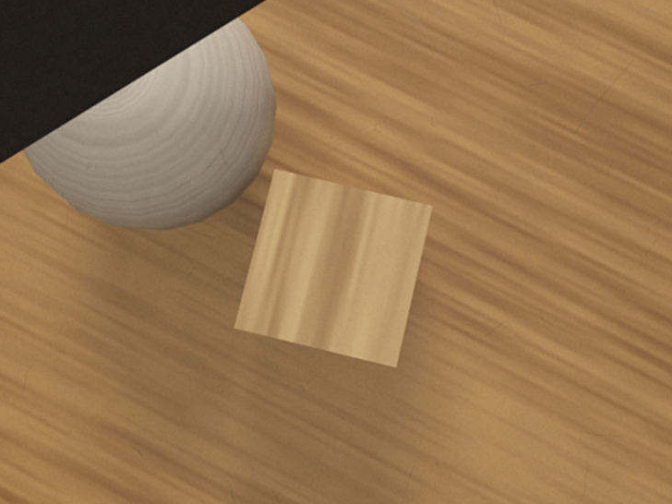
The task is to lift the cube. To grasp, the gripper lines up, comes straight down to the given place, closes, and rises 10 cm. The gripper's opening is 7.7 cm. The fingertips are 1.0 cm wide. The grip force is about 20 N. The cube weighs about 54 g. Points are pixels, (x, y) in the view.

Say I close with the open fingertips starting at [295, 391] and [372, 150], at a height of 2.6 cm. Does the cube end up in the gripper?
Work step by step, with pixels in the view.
Way in: clear.
The fingers overlap it by 1.9 cm from their tips.
Width at the pads: 4.5 cm
Once gripped, the pads press on it about 5° from head-on.
Weight: about 54 g
Center of mass: [336, 269], 0.0 cm horizontally from the middle of where it's gripped
The pads can hold that.
Answer: Yes
